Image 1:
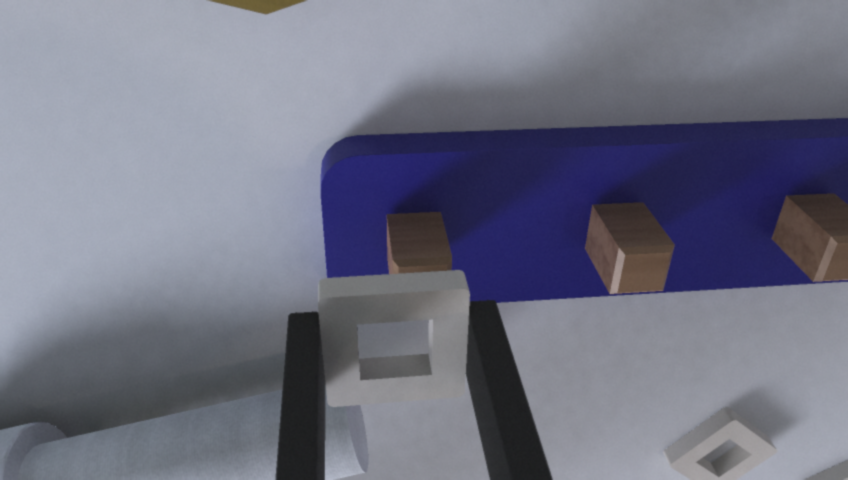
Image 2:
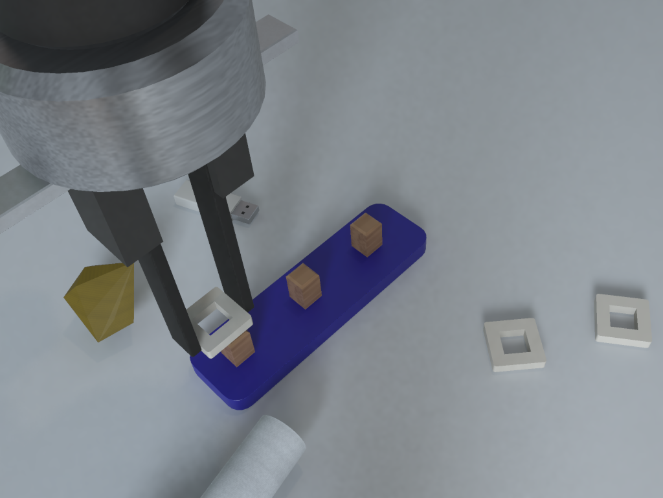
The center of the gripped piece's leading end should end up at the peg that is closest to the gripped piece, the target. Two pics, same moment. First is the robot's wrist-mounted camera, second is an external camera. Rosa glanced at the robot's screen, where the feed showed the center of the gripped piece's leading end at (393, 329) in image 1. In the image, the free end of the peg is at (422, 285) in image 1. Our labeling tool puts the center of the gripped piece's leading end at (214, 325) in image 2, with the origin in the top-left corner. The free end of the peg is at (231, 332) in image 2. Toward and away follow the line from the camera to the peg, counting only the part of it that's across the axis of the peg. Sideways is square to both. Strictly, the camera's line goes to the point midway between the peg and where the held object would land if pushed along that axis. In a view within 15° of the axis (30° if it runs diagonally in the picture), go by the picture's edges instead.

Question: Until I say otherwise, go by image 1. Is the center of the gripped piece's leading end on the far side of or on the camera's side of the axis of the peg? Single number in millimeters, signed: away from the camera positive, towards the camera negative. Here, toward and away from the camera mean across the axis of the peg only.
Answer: -1.1
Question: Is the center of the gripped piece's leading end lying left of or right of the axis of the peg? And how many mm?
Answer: 6.9 mm left
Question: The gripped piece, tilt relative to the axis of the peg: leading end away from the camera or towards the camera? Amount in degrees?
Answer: 0°
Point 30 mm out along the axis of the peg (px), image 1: (442, 394)
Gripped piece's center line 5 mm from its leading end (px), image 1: (395, 347)
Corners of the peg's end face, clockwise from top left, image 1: (398, 267), (447, 264), (445, 302), (399, 305)
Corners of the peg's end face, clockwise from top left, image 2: (217, 332), (233, 320), (246, 331), (230, 344)
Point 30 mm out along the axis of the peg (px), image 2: (220, 295)
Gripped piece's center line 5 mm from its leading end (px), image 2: (212, 319)
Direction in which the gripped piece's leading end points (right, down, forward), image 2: [0.07, 0.63, 0.77]
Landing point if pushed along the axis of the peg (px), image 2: (220, 340)
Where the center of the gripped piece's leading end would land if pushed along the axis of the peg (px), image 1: (388, 286)
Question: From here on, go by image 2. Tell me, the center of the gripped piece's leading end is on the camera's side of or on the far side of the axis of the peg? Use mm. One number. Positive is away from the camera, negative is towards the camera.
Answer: -2.6
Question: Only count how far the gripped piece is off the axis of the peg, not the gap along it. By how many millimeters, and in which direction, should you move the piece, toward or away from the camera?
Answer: 2.6 mm away from the camera
